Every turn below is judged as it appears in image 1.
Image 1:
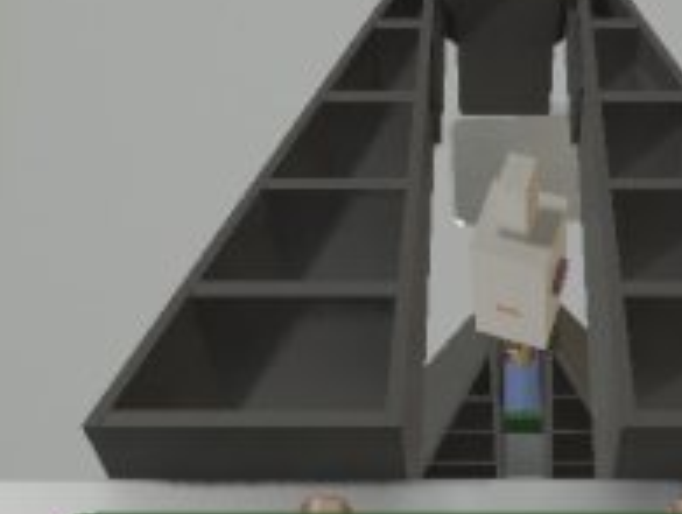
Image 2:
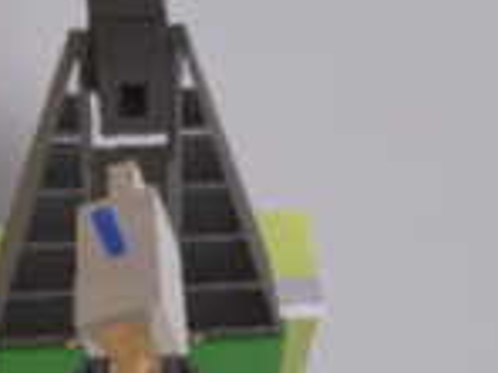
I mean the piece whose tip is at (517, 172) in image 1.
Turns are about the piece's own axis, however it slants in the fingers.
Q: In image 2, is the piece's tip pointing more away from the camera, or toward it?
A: Away

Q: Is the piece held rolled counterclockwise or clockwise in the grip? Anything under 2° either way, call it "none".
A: Clockwise

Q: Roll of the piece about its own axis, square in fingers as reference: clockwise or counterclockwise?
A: Clockwise
